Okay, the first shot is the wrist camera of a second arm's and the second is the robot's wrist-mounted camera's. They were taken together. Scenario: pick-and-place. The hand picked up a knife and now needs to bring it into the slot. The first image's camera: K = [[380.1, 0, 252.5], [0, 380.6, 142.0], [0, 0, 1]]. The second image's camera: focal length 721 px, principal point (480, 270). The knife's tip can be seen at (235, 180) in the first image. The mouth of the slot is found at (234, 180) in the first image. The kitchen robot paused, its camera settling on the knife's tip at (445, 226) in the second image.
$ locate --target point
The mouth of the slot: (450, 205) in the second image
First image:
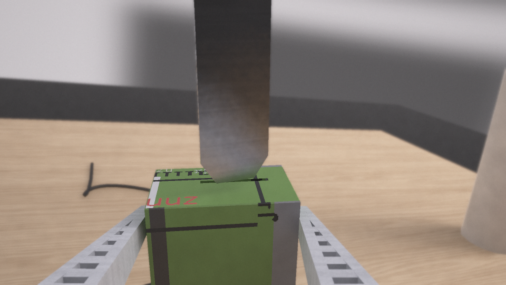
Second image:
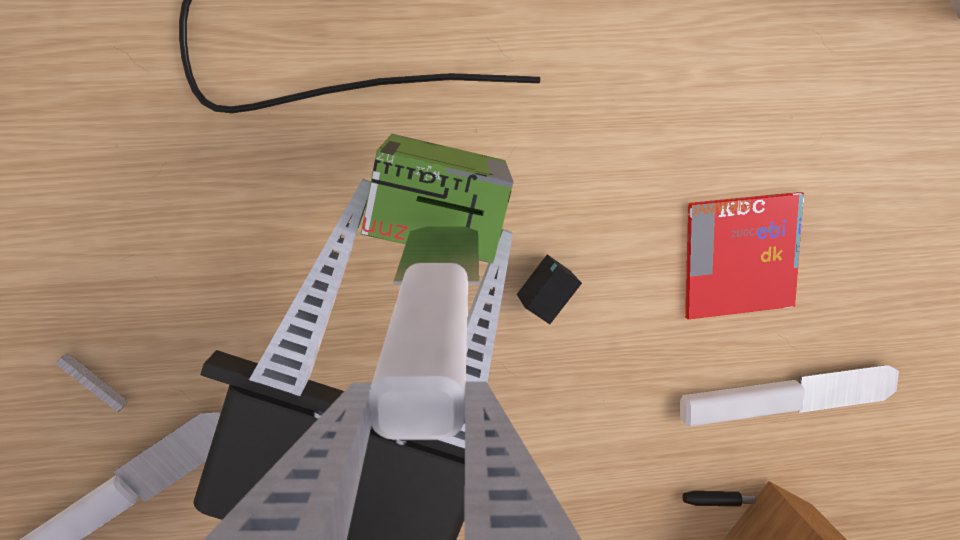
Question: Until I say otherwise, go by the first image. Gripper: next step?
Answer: Turn the knife 13.3° clockwise, as seen from its tail end. Shift the knife 7.4 mm farther from the camera. Then push it straight in.
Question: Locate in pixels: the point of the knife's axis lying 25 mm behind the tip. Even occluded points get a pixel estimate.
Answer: (234, 111)
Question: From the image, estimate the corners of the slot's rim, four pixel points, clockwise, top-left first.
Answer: (200, 180), (267, 178), (268, 180), (200, 183)
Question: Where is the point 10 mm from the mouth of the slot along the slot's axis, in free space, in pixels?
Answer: (234, 155)
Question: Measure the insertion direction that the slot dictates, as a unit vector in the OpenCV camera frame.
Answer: [-0.01, 0.94, 0.33]
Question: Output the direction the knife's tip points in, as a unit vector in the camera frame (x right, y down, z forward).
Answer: [-0.01, 0.94, 0.34]
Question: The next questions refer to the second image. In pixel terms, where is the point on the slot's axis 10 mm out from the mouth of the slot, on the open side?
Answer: (449, 211)
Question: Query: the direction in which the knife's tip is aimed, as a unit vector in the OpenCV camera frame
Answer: [-0.01, -0.30, 0.95]
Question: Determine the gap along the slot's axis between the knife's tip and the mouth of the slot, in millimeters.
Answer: 3.6
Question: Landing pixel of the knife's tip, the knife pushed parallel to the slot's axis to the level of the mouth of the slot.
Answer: (445, 224)
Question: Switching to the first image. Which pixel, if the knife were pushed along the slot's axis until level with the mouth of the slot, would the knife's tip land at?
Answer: (235, 189)
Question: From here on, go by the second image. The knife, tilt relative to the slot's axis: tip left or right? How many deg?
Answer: 0.7° right
